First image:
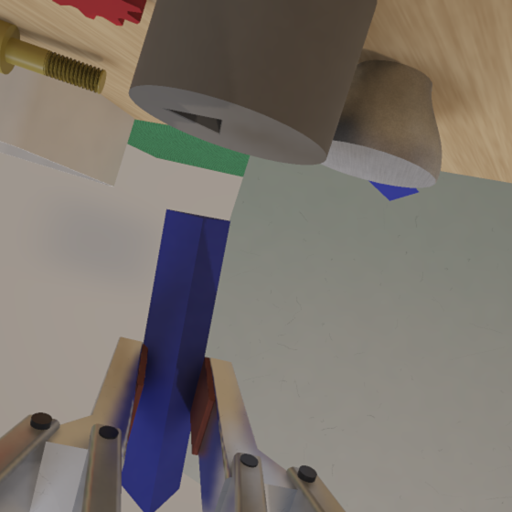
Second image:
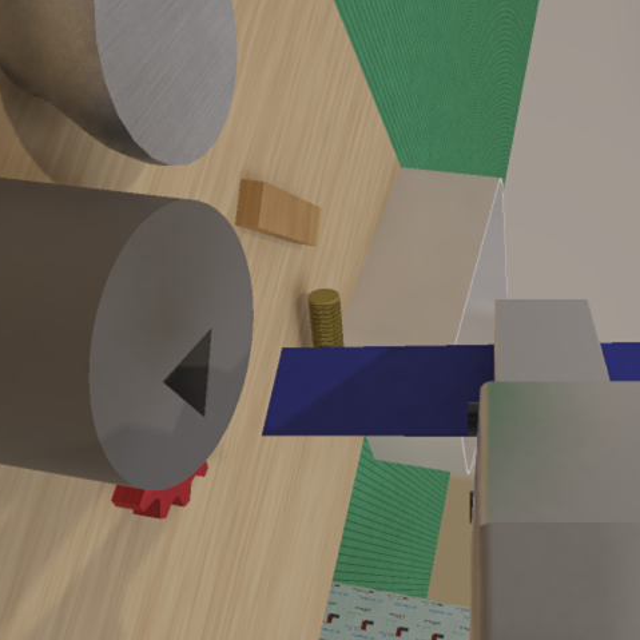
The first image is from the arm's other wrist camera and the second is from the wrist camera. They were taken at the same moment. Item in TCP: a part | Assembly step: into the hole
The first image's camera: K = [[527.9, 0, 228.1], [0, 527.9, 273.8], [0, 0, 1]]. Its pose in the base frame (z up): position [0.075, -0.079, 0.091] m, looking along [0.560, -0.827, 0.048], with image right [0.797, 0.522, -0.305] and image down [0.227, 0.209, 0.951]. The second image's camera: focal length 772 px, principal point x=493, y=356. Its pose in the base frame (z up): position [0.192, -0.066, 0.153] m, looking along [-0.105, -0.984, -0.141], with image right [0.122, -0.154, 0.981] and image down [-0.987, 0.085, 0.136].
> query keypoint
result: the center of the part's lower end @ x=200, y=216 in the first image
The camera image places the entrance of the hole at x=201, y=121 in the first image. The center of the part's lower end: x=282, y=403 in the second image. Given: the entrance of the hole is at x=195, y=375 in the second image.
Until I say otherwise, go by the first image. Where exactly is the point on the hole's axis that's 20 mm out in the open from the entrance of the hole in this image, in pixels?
x=183, y=176

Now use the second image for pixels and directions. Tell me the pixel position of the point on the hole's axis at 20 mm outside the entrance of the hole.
x=269, y=386

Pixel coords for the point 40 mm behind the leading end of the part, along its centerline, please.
x=459, y=402

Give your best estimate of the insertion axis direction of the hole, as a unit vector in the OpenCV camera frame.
[-0.98, -0.14, 0.14]

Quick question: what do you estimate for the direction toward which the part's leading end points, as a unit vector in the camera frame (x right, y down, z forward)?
[-0.99, 0.01, 0.15]

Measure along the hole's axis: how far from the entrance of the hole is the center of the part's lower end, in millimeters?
31.8 mm

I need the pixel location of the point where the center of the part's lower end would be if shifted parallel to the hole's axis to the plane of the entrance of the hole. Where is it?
x=151, y=383

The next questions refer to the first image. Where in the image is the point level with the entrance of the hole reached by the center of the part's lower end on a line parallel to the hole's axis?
x=230, y=119

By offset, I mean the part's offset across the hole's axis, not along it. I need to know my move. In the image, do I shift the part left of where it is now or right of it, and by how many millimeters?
Left of it, 9.1 mm

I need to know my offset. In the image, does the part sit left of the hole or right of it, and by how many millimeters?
Right of it, 9.1 mm

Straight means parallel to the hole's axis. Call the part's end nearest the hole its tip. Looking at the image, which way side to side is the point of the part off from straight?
Left

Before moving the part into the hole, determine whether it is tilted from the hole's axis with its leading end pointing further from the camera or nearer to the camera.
Nearer

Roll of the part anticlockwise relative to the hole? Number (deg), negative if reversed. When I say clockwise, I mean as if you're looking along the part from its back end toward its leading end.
24.6

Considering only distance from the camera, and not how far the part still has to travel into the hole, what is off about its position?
It is too close to the camera

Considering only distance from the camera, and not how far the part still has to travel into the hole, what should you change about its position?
Move it farther from the camera
